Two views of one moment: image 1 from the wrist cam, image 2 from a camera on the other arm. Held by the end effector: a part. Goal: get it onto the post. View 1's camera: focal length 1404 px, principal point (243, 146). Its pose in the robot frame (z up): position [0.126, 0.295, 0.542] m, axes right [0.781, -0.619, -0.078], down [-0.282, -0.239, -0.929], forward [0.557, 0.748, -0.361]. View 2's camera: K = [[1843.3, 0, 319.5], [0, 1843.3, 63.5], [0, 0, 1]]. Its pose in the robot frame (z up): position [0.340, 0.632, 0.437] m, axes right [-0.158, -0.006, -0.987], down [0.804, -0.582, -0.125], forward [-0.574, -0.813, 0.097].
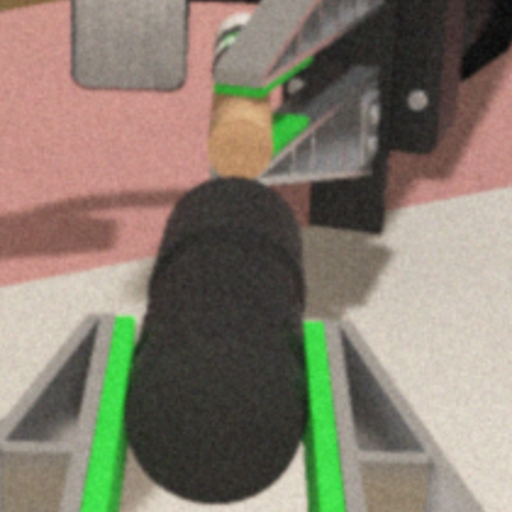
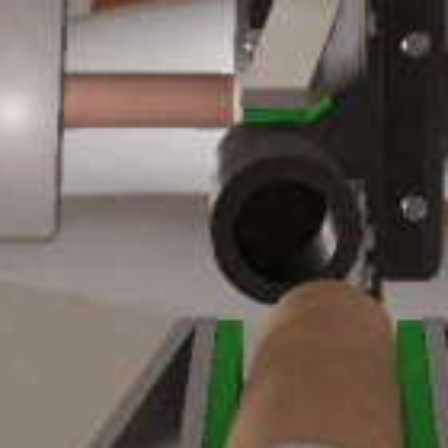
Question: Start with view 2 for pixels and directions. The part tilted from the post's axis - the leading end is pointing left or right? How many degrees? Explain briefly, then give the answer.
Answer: Leading end at (286, 231)
50 mm back along its center line: (271, 178)
If it were straight, that would be at (302, 183)
The difference has a component of 30.9 px left
At about 6.67 px/mm, that's 30.9 / 6.67 = 4.6 mm
Its rear end leans asin(4.6 / 50) = 5° that way, so its leading end points right
Answer: right, 5 deg
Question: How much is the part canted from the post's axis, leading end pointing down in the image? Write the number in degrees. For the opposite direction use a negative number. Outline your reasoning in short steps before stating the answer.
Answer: Leading end at (286, 231)
50 mm back along its center line: (271, 178)
If it were straight, that would be at (302, 183)
The difference has a component of 5.5 px up in the image
At about 6.65 px/mm, that's 5.5 / 6.65 = 0.8 mm
Its rear end leans asin(0.8 / 50) = 1° that way, so its leading end points down in the image
Answer: 1
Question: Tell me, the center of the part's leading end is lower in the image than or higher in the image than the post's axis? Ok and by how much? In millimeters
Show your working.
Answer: Leading end at (286, 231), post at (328, 348)
Gap along the axis ≈ 65.4 mm
Pushed straight on, it lands at (250, 339)
Its miss has a component of 8.3 px up in the image
Scale that way ≈ 11.35 px/mm
Offset = 8.3 / 11.35 = 0.7 mm
Answer: higher, 0.7 mm
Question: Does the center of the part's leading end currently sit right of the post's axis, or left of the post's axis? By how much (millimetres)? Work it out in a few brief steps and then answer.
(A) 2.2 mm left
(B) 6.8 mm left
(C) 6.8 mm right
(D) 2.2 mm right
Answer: Leading end at (286, 231), post at (328, 348)
Gap along the axis ≈ 65.4 mm
Pushed straight on, it lands at (250, 339)
Its miss has a component of 78.0 px left
Scale that way ≈ 11.45 px/mm
Offset = 78.0 / 11.45 = 6.8 mm
Answer: B
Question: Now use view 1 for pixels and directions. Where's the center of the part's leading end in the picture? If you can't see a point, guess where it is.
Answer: (232, 243)
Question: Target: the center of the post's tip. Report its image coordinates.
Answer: (240, 149)
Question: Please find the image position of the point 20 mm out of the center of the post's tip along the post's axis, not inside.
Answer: (238, 184)
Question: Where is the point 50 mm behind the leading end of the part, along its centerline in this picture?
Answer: (218, 376)
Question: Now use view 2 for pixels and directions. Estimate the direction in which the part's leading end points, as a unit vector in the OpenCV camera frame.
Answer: [0.06, 0.07, -1.00]
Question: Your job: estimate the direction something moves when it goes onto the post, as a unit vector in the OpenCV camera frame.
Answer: [-0.03, 0.05, -1.00]
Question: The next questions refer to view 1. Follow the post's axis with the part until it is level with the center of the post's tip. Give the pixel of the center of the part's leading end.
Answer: (237, 113)
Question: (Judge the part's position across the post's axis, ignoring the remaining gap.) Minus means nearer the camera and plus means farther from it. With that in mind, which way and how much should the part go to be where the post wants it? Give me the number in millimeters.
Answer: +6.8 mm
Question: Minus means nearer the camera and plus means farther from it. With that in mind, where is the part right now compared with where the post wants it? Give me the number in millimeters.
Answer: -6.8 mm
